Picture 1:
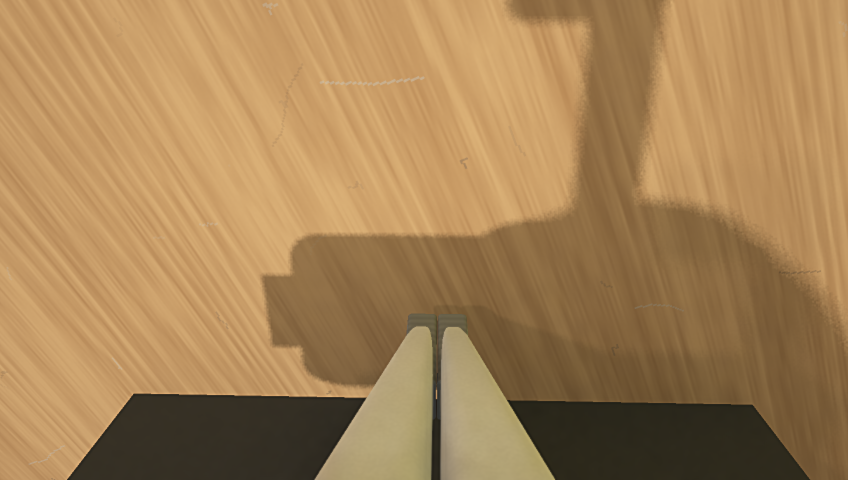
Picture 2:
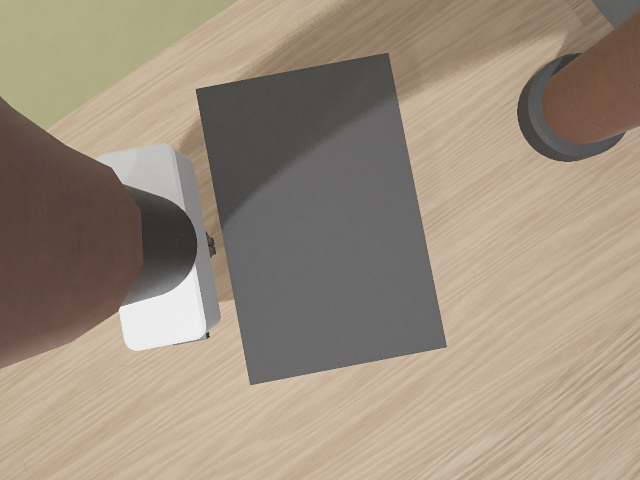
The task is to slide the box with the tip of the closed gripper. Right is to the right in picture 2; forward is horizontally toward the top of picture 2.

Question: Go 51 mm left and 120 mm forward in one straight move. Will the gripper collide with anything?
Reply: No
